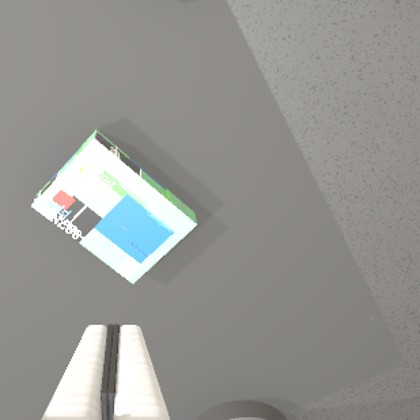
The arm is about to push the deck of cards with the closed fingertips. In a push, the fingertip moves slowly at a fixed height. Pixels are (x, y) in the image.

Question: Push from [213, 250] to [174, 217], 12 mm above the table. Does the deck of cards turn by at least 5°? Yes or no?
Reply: Yes
